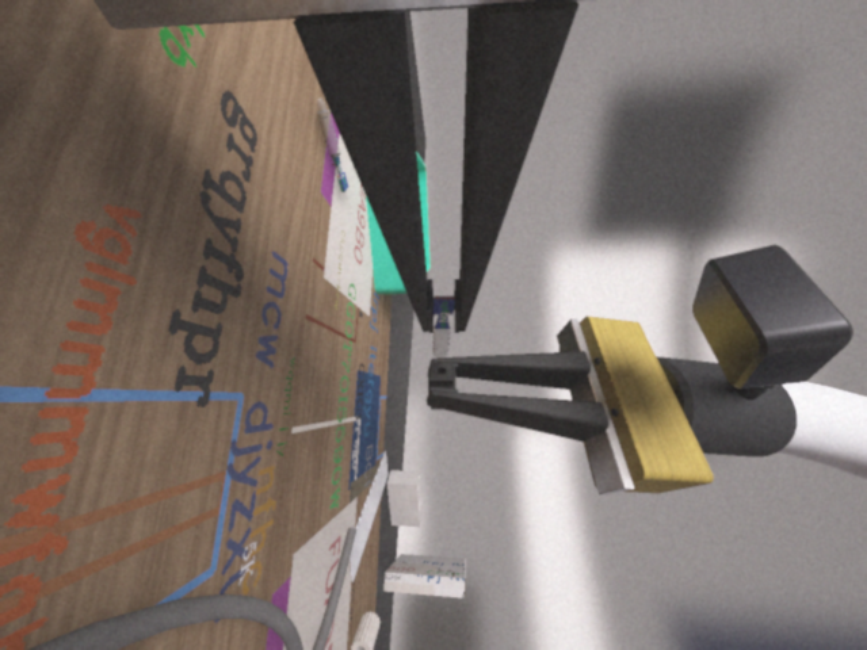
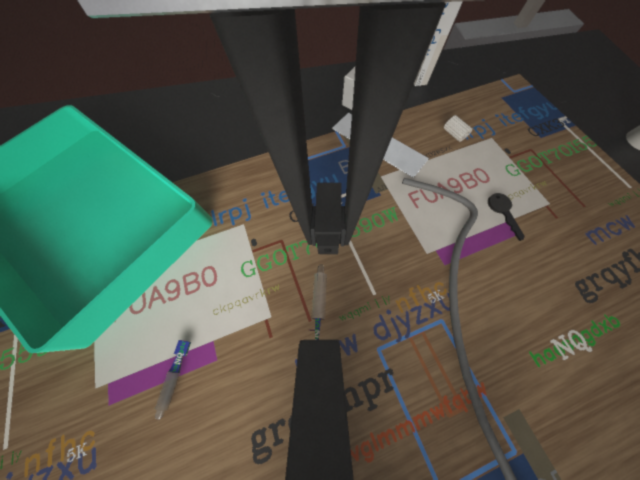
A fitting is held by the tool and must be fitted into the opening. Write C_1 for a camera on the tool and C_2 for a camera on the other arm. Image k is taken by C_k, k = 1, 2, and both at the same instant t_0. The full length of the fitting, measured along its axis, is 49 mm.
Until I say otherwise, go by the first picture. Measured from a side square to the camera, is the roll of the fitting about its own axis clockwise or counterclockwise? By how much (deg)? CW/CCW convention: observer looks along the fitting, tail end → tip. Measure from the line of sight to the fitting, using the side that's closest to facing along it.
Hard to tell from this view: probably between 31.0° clockwise and 9.0° counterclockwise. A closer look or another angle would help.

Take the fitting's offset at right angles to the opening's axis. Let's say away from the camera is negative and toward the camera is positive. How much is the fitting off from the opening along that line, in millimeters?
-3.7 mm

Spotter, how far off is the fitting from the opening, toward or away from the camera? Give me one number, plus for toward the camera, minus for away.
-3.7 mm

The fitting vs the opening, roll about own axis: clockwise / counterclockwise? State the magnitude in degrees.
Hard to tell from this view: probably between 8.0° clockwise and 28.0° counterclockwise. I'd look again from closer, or from another side.

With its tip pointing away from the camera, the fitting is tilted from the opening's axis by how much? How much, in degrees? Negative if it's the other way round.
-1.1

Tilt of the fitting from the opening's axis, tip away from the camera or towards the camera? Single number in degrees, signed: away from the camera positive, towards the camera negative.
-1.1

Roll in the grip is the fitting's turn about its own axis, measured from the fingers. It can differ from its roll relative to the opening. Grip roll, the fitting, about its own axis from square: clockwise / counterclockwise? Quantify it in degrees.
Hard to tell from this view: probably between 20.0° clockwise and 17.0° counterclockwise. A closer look or another angle would help.
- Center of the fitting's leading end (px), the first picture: (440, 358)
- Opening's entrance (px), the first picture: (441, 371)
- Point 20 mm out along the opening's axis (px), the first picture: (440, 353)
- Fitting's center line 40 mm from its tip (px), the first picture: (443, 312)
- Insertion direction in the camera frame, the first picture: [0.05, 0.60, 0.80]
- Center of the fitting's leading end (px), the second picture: (321, 265)
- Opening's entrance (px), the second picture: (328, 250)
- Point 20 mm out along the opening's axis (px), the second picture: (327, 285)
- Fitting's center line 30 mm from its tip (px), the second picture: (317, 322)
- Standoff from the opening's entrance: 8.6 mm
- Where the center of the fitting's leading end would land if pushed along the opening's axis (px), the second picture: (321, 250)
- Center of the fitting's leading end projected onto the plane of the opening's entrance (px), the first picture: (440, 365)
